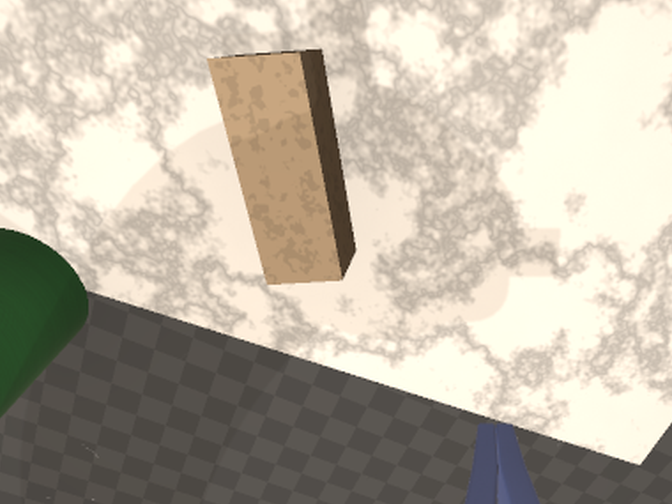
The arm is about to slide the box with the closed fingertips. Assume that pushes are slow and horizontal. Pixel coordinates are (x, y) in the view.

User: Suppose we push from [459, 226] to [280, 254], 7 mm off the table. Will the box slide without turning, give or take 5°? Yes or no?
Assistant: No
